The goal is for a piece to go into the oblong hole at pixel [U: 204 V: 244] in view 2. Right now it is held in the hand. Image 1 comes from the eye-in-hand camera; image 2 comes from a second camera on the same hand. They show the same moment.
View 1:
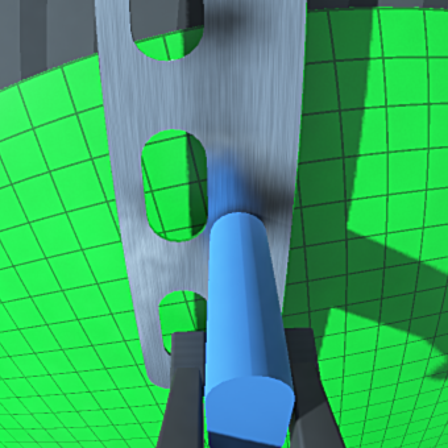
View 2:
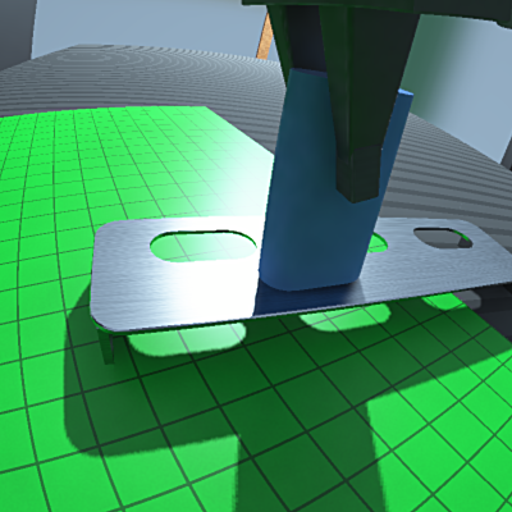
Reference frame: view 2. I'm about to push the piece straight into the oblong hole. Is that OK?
Not yet. Tilt the piece's tail end 2.6° right, pivoting on its tip. Move the piece 38 mm left and 5 mm farther from the camera. Then slide it straight in.

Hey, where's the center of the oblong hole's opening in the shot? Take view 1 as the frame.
(185, 328)

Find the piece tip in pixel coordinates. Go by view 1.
(238, 260)

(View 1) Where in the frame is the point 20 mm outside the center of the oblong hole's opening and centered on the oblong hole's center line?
(183, 366)

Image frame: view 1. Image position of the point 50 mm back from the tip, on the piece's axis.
(245, 377)

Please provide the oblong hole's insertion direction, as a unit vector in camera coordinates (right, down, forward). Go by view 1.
[-0.02, -0.61, 0.79]

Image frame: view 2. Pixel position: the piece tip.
(310, 270)

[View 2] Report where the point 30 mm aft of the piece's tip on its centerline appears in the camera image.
(329, 189)

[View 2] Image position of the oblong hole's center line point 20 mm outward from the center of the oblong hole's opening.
(209, 192)

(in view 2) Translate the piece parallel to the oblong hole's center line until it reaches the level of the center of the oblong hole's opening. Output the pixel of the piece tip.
(310, 272)

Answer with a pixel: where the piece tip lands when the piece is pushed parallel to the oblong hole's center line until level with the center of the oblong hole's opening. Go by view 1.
(238, 258)

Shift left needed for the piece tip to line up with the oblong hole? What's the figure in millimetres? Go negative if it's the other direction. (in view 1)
+20
